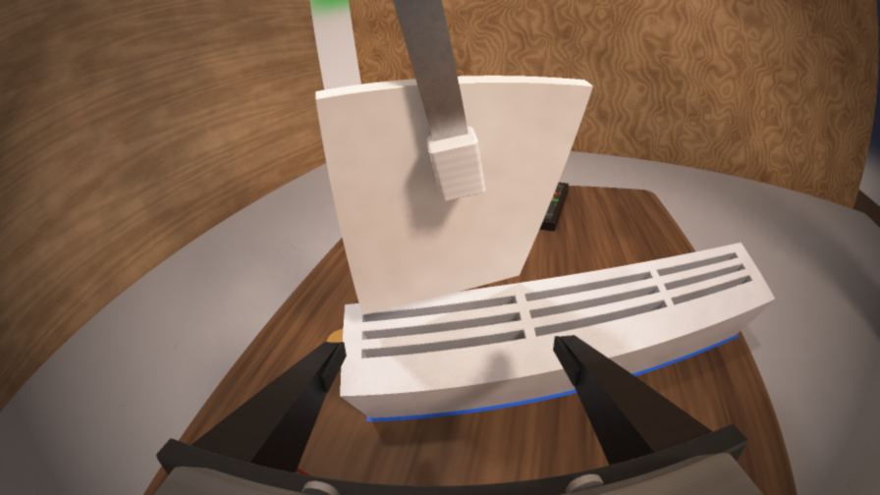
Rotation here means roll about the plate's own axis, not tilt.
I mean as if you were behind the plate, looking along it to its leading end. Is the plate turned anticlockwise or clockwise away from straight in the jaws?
anticlockwise
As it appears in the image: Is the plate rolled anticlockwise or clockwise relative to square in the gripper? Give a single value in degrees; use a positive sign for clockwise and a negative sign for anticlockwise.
-14
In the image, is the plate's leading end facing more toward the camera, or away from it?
away
